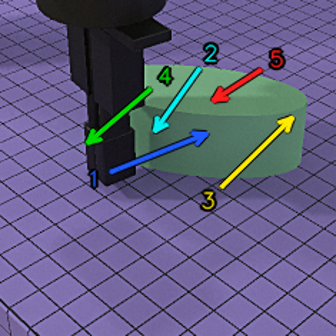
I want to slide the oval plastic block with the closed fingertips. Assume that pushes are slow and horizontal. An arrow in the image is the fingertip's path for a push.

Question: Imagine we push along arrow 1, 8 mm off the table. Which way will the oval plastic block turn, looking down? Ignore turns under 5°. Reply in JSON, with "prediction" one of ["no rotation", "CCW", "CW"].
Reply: {"prediction": "CW"}
